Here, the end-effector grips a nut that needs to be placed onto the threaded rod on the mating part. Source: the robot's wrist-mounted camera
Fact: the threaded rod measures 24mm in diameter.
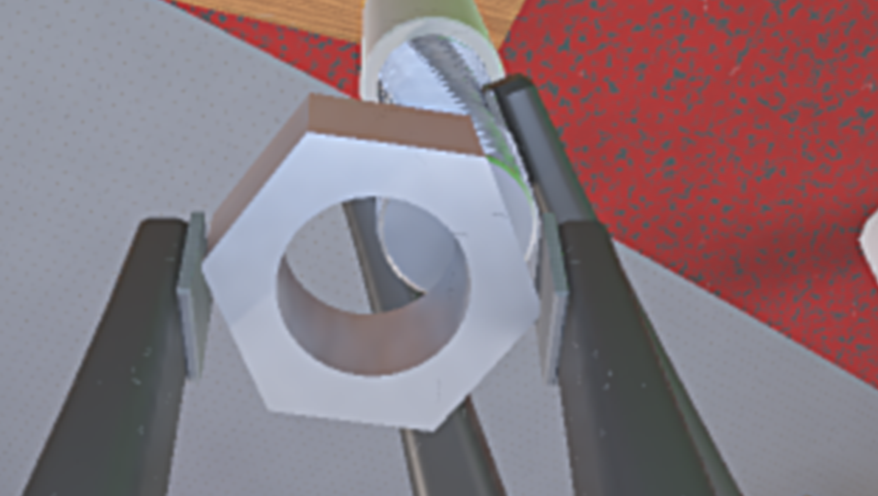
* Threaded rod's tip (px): [458, 227]
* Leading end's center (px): [369, 233]
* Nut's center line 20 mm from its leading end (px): [373, 287]
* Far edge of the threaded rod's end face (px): [463, 296]
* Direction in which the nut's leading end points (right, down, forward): [0.01, -0.39, 0.92]
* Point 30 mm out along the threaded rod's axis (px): [472, 309]
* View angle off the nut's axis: 20°
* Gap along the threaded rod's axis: 4.3 mm
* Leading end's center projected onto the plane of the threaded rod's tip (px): [369, 223]
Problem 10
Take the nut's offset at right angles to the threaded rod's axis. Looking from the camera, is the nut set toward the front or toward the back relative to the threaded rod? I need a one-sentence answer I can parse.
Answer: It is set toward the front.
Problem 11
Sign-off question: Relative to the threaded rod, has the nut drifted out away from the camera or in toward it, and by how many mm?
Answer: In toward the camera, 1.8 mm
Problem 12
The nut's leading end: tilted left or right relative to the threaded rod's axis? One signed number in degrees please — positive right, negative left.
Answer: -2
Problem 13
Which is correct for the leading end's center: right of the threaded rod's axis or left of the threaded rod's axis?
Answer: Left
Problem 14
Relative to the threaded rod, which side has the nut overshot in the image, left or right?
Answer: Left
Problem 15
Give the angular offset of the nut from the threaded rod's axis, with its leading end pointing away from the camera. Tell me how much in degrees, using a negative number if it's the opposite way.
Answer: -1
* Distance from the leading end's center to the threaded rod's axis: 12.9 mm
